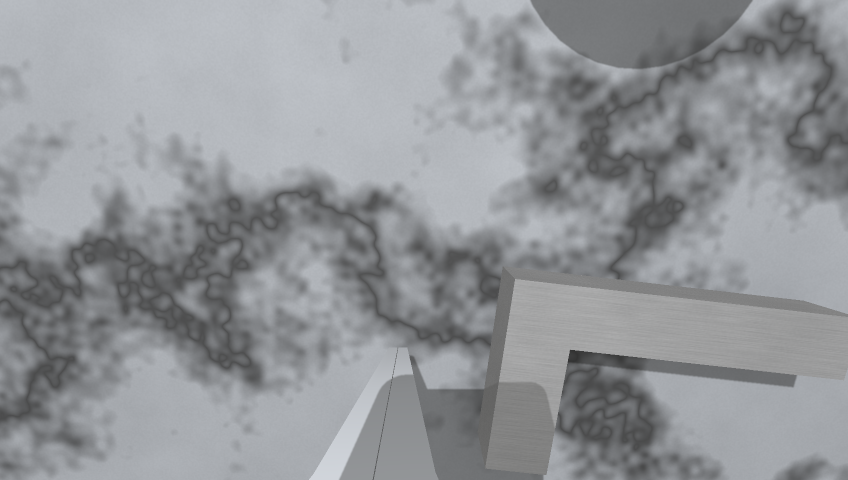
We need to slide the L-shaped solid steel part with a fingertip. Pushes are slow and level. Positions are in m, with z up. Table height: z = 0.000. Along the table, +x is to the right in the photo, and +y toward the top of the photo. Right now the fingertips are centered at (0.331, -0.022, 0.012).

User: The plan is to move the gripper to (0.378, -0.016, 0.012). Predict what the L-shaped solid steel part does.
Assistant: It slides along with almost no turn.

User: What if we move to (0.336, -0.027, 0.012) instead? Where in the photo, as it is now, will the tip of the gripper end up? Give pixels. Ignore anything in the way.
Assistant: (413, 373)
